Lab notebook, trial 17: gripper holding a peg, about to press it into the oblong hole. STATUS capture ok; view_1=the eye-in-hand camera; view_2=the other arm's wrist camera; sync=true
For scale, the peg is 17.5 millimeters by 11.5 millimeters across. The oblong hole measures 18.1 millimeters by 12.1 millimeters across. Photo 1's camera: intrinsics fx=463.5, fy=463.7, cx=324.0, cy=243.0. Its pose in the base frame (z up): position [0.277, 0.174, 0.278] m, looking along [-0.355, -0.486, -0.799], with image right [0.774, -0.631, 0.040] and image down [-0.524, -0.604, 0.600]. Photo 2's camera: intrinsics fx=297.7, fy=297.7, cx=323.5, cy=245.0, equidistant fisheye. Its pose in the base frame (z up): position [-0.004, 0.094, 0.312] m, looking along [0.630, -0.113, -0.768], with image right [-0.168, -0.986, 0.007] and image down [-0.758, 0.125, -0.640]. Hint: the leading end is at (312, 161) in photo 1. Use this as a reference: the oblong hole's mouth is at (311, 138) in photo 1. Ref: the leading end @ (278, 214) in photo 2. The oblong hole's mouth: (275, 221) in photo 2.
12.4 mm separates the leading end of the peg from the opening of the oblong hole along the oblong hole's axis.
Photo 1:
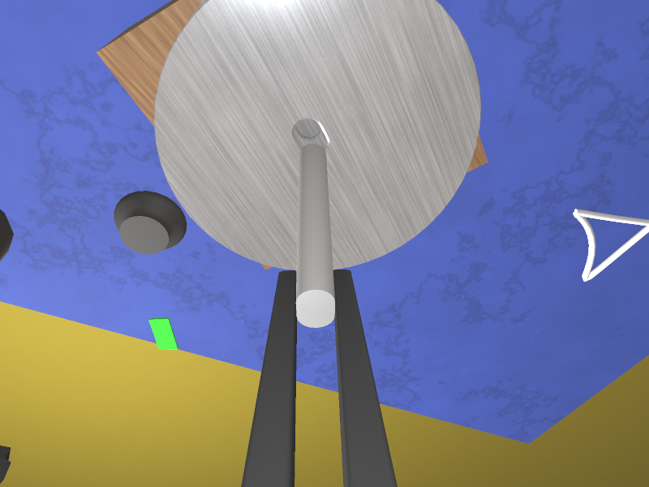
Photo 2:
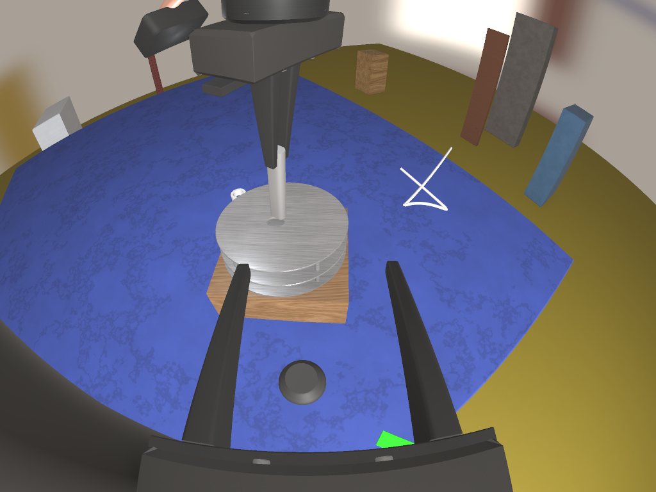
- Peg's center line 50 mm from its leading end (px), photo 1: (314, 238)
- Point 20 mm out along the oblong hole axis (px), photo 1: (315, 157)
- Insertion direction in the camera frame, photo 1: [-0.11, -0.57, 0.82]
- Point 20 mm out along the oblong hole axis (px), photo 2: (273, 206)
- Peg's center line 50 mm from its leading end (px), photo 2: (276, 177)
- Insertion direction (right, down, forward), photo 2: [-0.01, 0.70, 0.72]
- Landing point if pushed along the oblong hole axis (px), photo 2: (279, 223)
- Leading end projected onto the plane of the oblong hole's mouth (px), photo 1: (310, 149)
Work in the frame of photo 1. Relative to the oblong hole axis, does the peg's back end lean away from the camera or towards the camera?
Away
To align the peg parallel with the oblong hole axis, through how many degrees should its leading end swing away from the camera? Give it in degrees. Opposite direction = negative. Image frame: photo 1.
6
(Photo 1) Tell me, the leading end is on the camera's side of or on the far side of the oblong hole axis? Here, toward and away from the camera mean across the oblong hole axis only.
Far side
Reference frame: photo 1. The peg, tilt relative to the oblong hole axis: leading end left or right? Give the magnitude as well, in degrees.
Right, 6°
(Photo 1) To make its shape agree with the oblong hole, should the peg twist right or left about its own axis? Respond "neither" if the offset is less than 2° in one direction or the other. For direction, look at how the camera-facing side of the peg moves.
Left
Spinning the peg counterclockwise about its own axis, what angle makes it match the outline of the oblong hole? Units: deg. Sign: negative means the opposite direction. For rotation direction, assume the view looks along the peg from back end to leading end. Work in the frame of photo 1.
27
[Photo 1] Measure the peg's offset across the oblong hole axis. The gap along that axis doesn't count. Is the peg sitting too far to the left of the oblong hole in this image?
Yes
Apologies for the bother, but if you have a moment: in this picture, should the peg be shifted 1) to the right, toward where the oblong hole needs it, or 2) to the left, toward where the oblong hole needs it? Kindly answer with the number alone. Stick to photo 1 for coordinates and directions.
1
